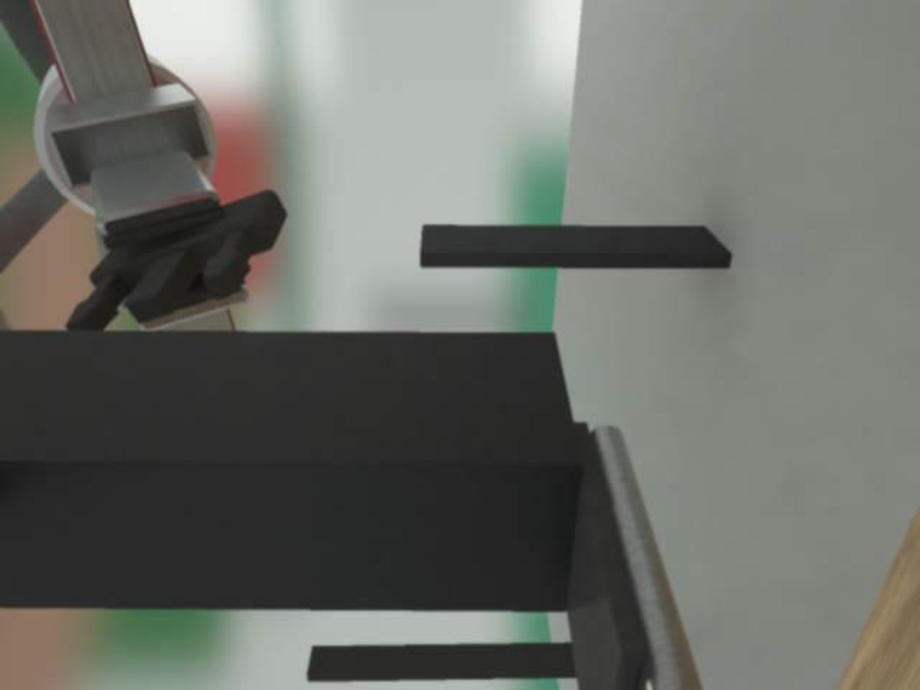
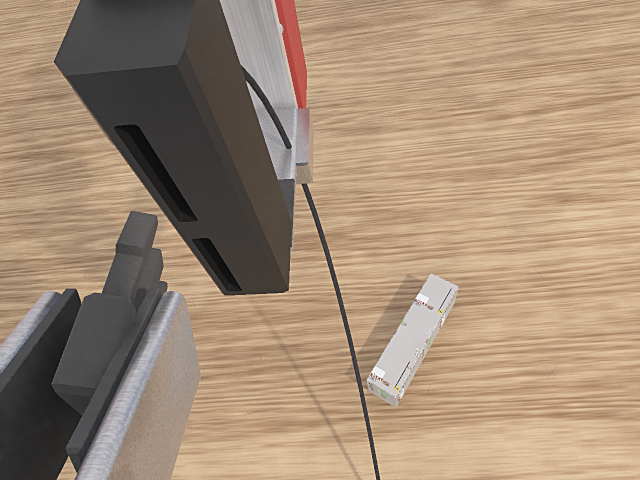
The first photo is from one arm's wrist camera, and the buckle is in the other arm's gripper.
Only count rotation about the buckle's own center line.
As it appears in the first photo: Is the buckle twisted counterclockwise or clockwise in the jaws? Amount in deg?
13 deg counterclockwise

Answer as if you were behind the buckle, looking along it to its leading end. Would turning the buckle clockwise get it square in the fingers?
no

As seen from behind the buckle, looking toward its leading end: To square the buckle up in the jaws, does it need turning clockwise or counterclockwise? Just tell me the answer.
counterclockwise

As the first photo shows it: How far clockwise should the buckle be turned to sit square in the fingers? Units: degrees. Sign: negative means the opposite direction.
+13
